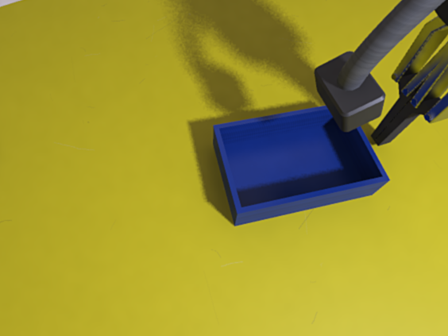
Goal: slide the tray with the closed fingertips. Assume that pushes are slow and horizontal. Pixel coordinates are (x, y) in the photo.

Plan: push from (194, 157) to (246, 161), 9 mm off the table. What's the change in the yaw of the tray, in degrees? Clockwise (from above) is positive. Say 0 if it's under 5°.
0
